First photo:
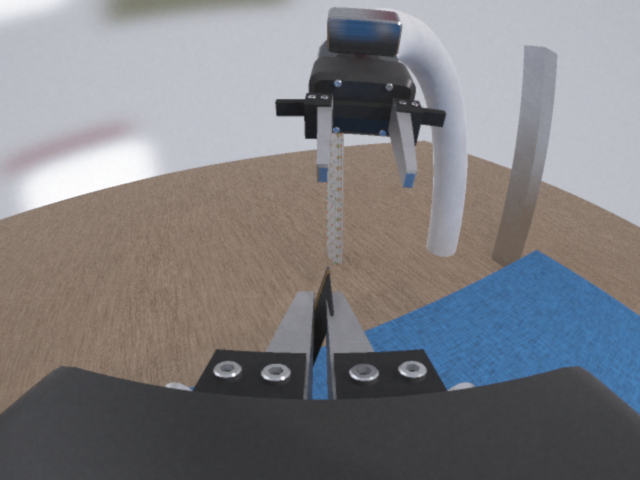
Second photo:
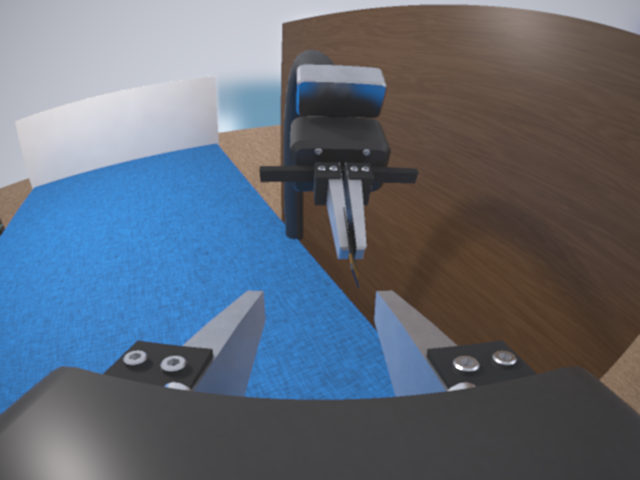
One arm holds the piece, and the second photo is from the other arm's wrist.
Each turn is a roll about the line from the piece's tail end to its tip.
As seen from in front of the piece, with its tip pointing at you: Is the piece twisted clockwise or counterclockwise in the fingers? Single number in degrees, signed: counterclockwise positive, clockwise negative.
18.2
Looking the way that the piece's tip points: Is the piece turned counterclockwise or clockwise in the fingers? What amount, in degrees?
clockwise, 18.2 degrees
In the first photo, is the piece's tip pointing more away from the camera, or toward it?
away
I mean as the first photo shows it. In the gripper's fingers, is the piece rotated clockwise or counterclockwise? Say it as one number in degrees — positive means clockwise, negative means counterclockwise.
18.2
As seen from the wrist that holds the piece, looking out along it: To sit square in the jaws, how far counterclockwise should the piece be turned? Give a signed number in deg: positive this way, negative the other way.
18.2
